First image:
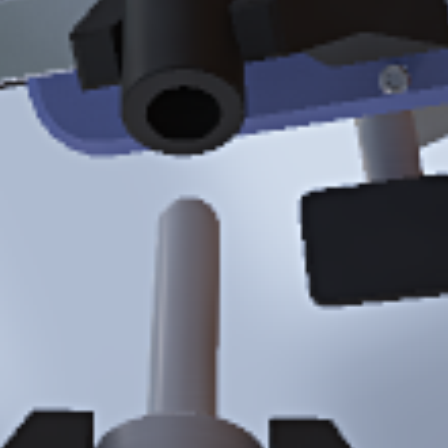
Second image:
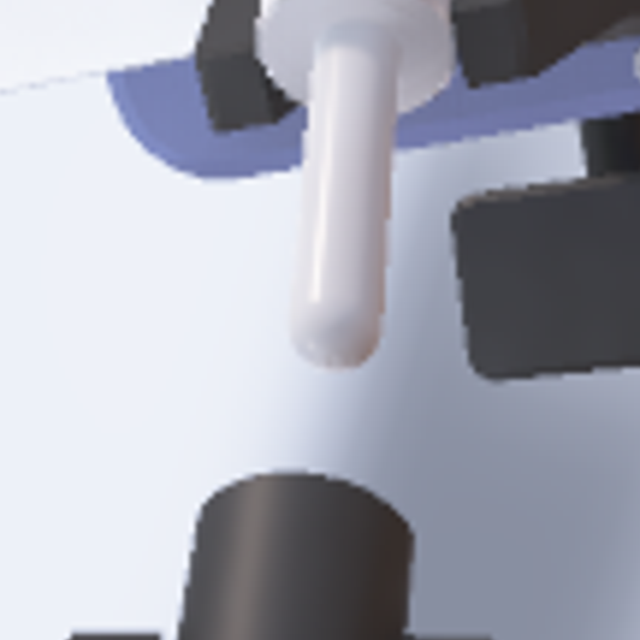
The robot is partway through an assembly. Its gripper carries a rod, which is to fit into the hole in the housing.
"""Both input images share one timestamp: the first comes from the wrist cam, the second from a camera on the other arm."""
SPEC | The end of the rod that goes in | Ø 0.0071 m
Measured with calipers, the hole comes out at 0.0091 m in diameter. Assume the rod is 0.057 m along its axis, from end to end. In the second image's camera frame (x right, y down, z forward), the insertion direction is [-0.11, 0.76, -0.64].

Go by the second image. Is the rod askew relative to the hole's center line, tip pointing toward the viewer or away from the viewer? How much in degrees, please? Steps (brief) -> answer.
Tip at (331, 362)
30 mm back along its center line: (355, 77)
If it were straight, that would be at (369, 75)
The difference has a component of 3.5 px away from the viewer
At about 8.71 px/mm, that's 3.5 / 8.71 = 0.4 mm
Its tail end leans asin(0.4 / 30) = 1° that way, so its tip points toward the viewer
Answer: Toward, 1 degree
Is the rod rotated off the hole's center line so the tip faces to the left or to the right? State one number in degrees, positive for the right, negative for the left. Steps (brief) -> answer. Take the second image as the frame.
Tip at (331, 362)
30 mm back along its center line: (355, 77)
If it were straight, that would be at (369, 75)
The difference has a component of 13.5 px to the left
At about 12.15 px/mm, that's 13.5 / 12.15 = 1.1 mm
Its tail end leans asin(1.1 / 30) = 2° that way, so its tip points to the right
Answer: 2
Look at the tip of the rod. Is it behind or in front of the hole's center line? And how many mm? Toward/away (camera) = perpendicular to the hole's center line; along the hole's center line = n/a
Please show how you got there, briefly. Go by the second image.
The second image: tip at (331, 362), hole at (305, 531)
The first image: tip at (189, 205), hole at (183, 114)
Let g be the gap along the axis, d the offset away from the second image's camera, and s the offset to the right in the second image
s ≈ 0.3 mm
In the second image it looks 12.4 mm out along the axis: 0.84 g - 0.54 d = 12.4
In the first image it looks 0.5 mm across the axis (right is positive): -0.34 d + 0.94 s = 0.5
Solving: g = 14.3 mm, d = -0.6 mm
Answer: In front, 0.6 mm
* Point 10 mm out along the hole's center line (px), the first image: (184, 174)
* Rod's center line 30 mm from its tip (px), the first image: (181, 431)
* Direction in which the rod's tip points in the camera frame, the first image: [0.02, -0.72, 0.70]
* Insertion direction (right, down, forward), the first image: [-0.02, -0.71, 0.70]
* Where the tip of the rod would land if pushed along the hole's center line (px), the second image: (310, 527)
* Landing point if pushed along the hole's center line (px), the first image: (187, 116)
